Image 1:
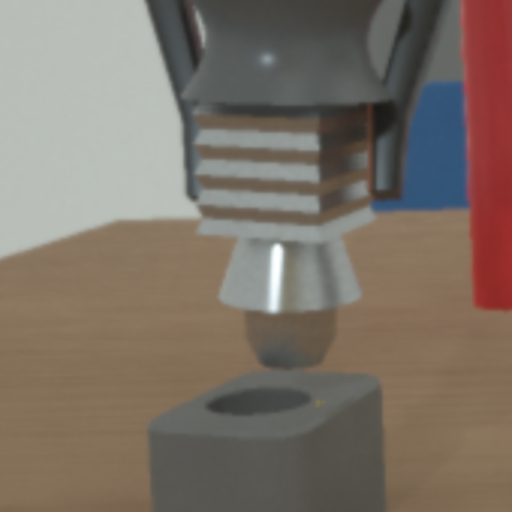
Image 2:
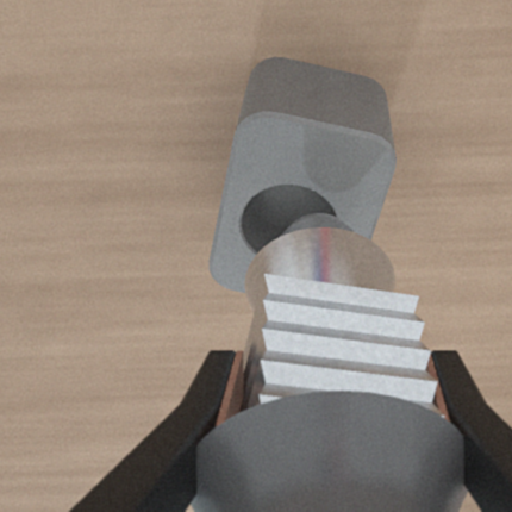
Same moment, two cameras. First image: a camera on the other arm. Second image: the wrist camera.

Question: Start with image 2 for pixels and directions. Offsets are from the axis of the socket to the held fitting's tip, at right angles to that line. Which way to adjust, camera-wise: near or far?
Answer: Far.

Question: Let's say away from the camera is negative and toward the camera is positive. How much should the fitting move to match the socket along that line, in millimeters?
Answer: -3.7 mm

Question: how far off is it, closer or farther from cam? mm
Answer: closer, 3.7 mm

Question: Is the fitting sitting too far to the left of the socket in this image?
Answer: No

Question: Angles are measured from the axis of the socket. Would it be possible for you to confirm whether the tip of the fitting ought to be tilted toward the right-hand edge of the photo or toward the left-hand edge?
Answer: It ought to be tilted toward the right-hand edge.

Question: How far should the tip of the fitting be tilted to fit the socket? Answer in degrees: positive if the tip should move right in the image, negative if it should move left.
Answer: +3°

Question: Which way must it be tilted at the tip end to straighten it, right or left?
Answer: right

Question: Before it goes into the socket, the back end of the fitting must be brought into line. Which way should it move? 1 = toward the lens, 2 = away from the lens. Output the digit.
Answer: 1
